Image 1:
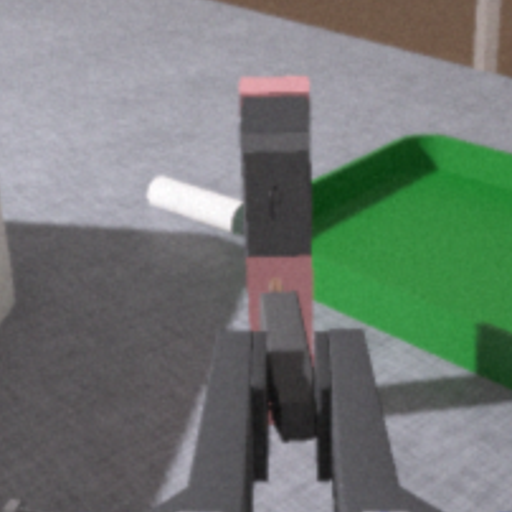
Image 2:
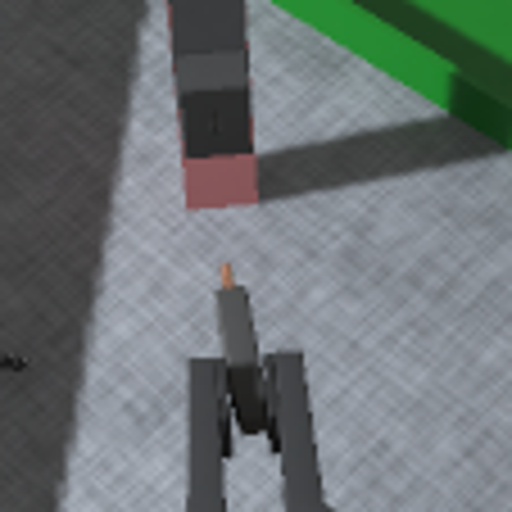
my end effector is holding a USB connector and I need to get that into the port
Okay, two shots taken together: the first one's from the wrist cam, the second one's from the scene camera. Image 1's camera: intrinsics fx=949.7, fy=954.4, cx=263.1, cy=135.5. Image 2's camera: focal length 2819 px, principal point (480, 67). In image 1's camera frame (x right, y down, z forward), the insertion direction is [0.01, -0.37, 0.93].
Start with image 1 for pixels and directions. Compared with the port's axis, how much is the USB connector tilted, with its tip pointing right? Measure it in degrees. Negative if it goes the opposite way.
-4.8
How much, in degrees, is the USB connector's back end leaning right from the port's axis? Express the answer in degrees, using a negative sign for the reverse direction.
4.8
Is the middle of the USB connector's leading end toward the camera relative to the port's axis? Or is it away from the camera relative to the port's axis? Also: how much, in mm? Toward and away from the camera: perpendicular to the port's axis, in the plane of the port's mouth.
away, 1.2 mm
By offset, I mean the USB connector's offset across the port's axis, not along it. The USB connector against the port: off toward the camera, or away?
away
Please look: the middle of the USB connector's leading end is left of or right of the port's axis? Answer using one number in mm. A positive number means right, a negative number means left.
-0.4
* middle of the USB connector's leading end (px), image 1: (275, 295)
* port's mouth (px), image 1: (276, 203)
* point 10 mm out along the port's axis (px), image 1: (276, 222)
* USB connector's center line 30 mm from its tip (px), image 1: (291, 386)
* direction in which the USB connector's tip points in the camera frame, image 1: [-0.08, -0.36, 0.93]
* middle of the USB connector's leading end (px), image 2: (225, 272)
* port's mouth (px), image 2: (215, 123)
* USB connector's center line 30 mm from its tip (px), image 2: (246, 387)
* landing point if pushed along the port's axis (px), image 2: (213, 126)
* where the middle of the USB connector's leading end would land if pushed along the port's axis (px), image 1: (274, 207)
